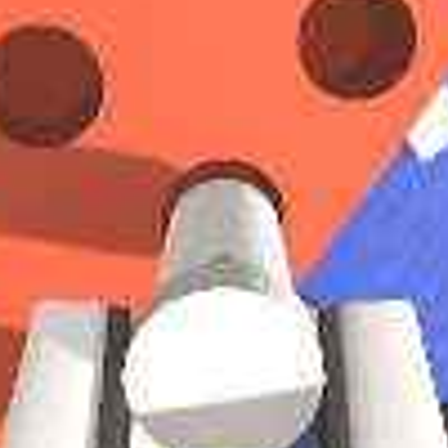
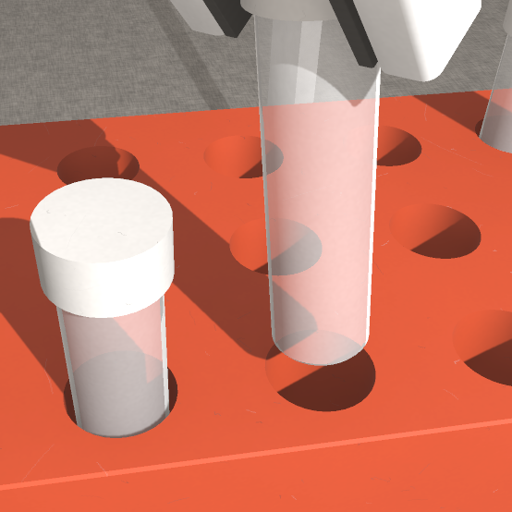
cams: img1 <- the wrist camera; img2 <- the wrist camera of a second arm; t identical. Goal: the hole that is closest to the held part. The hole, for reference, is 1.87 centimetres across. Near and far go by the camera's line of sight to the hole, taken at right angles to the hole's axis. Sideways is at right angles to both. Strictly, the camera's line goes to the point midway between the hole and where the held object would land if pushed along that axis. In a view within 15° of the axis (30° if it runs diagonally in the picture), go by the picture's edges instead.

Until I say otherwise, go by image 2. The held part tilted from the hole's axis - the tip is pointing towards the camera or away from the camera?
towards

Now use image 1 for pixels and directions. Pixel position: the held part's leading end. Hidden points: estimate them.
[223, 230]

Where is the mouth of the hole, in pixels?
[223, 219]

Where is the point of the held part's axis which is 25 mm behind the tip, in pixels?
[223, 276]

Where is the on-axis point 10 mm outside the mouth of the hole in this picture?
[233, 234]

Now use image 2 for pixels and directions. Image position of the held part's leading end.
[320, 336]

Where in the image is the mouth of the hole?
[320, 368]

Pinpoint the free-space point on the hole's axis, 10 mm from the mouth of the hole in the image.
[326, 326]

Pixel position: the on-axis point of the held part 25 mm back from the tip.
[319, 203]

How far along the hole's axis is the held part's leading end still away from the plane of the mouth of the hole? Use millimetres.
7.1 mm

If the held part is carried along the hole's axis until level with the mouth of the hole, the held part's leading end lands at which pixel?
[315, 365]

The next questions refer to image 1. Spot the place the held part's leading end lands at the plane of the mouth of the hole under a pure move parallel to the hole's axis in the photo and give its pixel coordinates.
[217, 219]

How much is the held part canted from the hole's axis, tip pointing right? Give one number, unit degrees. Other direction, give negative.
6.8

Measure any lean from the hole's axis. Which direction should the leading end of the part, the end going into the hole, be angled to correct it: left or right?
left
